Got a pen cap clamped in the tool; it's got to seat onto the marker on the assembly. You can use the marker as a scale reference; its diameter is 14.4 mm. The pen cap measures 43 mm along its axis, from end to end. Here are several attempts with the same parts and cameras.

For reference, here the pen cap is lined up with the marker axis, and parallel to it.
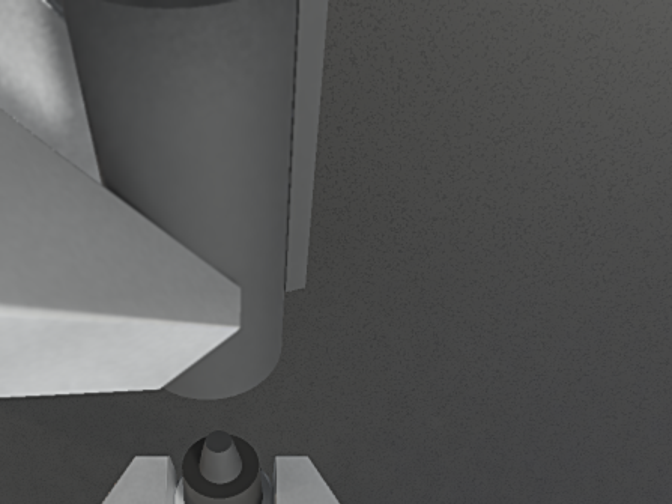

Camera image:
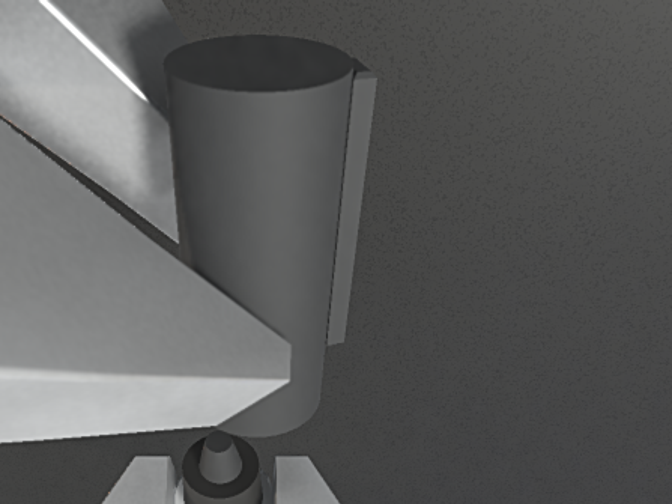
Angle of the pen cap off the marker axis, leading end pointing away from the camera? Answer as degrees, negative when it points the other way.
-10
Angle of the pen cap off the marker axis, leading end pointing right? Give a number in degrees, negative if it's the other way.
-1
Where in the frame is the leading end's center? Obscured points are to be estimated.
[256, 393]
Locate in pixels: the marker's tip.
[218, 441]

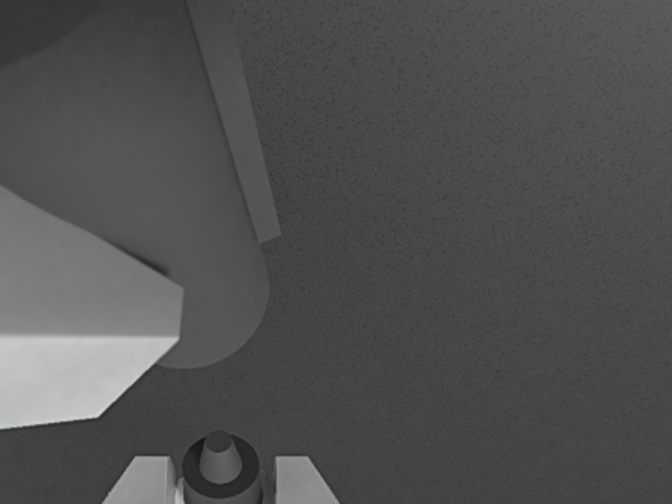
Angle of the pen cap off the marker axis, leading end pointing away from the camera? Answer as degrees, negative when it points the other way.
+19
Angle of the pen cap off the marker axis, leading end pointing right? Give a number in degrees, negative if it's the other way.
+12
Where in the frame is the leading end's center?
[191, 294]
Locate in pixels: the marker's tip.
[218, 441]
